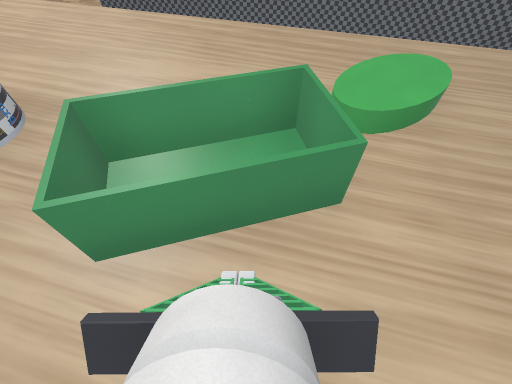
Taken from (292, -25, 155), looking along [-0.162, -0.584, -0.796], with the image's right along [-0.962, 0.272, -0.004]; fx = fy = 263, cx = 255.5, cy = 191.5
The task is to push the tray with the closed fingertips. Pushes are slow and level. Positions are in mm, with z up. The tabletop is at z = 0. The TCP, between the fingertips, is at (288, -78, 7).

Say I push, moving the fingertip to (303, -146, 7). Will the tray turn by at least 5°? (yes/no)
yes
